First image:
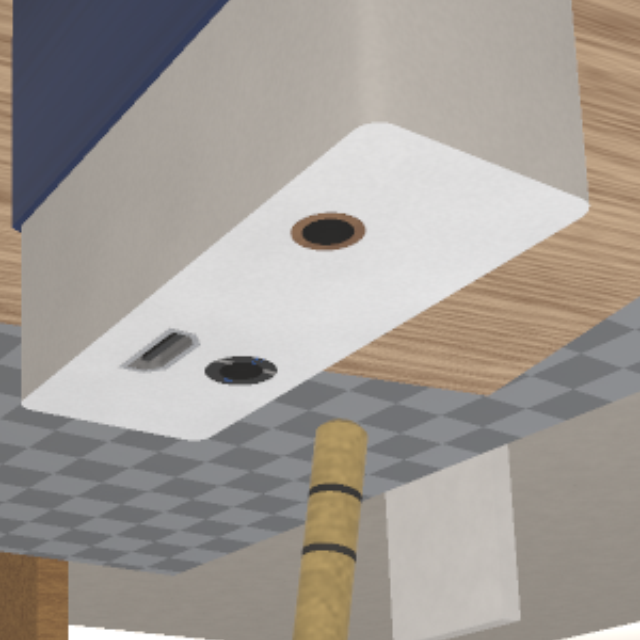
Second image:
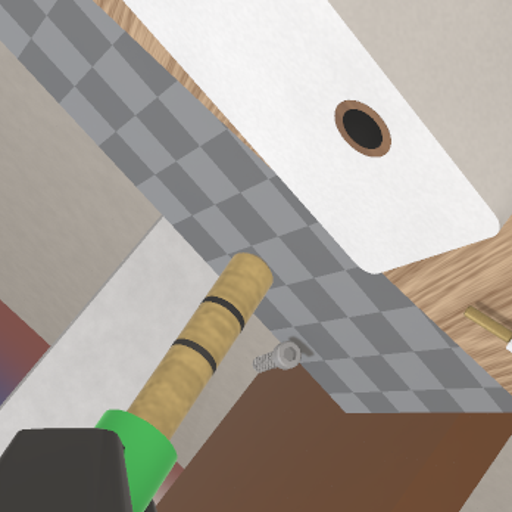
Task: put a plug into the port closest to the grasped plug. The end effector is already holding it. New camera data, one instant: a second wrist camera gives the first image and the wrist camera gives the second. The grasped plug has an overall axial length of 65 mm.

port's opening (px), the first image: [328, 231]
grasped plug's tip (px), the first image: [342, 427]
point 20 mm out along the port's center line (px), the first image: [335, 383]
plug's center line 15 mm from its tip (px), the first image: [330, 541]
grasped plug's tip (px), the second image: [255, 266]
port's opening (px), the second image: [362, 129]
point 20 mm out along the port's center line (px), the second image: [279, 232]
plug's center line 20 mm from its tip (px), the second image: [181, 377]
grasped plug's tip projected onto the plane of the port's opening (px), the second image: [362, 132]
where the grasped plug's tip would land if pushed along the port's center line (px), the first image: [333, 231]
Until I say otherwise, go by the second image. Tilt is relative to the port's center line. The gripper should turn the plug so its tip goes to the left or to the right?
So the tip goes to the right.
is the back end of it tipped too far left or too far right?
right
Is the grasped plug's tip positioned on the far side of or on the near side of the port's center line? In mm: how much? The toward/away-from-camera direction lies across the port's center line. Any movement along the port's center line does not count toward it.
0.6 mm to the far side
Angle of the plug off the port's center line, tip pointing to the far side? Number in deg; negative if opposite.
+11
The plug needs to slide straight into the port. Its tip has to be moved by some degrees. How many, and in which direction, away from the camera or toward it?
11 degrees, toward the camera.
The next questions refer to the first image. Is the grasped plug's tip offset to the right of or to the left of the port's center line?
right
